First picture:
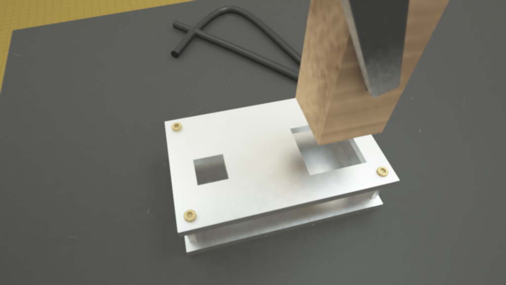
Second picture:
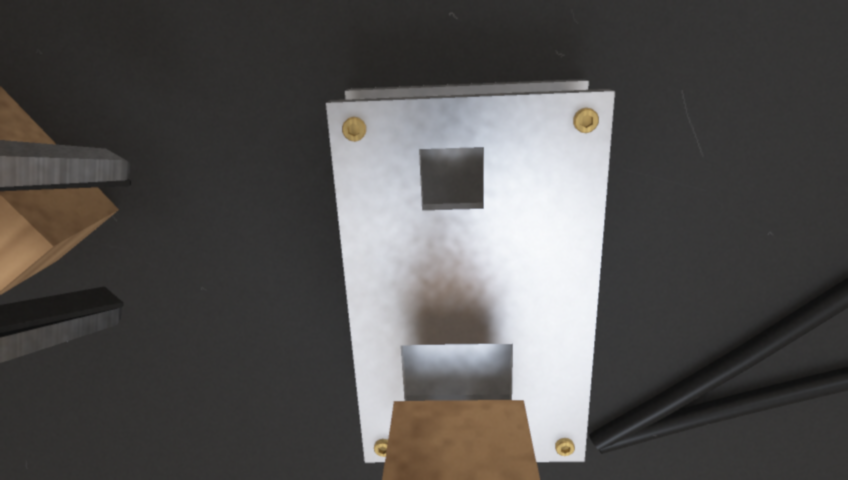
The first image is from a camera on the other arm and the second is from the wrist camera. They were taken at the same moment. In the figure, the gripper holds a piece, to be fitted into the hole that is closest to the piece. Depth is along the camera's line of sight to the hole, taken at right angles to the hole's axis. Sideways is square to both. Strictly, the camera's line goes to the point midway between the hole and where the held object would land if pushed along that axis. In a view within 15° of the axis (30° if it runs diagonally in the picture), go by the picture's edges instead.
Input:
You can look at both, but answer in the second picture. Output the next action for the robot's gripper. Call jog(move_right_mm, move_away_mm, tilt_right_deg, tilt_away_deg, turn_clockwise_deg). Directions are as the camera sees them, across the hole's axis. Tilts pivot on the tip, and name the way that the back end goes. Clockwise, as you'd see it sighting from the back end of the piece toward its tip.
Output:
jog(-0.1, -0.1, 0, 0, 0)
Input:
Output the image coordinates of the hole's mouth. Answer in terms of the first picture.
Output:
(327, 144)
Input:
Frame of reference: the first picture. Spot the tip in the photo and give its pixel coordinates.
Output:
(336, 114)
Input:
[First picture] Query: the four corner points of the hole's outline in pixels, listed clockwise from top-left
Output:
(290, 128), (342, 118), (367, 162), (310, 175)
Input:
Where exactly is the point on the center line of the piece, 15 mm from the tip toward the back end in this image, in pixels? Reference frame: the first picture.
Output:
(345, 87)
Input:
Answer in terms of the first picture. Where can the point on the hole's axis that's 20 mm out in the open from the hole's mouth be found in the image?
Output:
(336, 115)
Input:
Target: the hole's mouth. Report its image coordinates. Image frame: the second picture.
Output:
(457, 391)
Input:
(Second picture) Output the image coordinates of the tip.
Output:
(459, 451)
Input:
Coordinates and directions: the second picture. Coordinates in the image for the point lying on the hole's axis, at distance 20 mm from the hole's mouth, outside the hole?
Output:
(459, 448)
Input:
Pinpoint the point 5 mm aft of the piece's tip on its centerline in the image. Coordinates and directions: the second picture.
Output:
(460, 469)
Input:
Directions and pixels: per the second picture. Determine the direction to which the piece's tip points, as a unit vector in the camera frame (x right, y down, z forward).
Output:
[0.04, -0.37, 0.93]
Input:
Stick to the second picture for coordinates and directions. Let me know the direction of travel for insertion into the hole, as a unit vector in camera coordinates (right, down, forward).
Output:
[0.04, -0.37, 0.93]
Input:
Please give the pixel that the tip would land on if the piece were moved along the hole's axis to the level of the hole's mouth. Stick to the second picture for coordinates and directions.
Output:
(458, 391)
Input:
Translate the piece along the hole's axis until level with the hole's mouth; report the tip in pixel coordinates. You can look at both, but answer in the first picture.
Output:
(327, 144)
